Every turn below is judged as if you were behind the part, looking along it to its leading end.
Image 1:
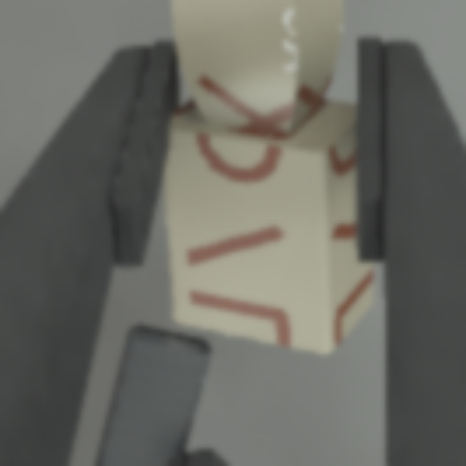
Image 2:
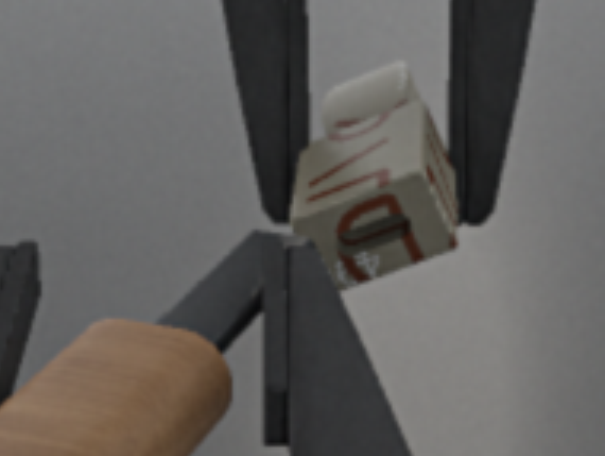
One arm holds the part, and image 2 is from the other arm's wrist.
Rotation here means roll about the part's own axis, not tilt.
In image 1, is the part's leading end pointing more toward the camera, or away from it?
away

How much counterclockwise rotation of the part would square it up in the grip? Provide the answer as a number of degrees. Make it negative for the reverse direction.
23

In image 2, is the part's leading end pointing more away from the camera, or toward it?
toward
